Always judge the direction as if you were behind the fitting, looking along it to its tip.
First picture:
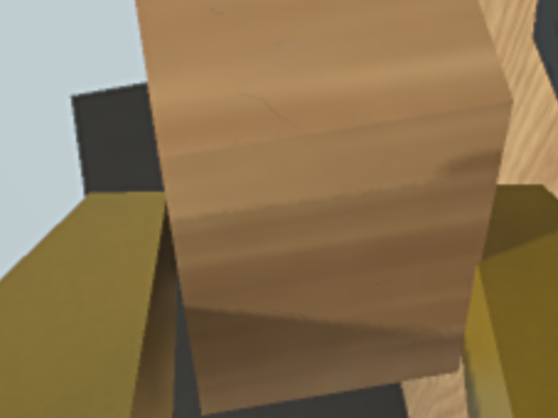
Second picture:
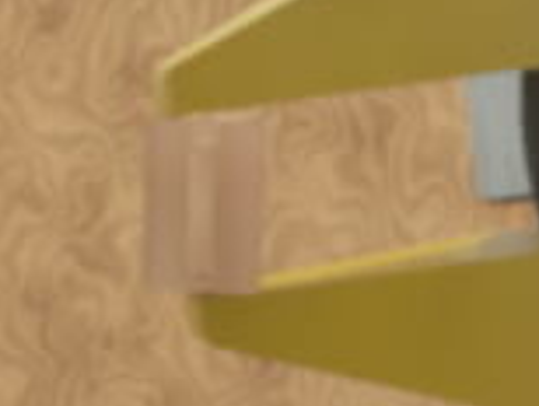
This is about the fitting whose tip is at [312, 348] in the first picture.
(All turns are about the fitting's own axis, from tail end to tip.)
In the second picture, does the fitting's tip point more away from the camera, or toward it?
Toward

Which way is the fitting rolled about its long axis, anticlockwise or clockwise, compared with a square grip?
Anticlockwise
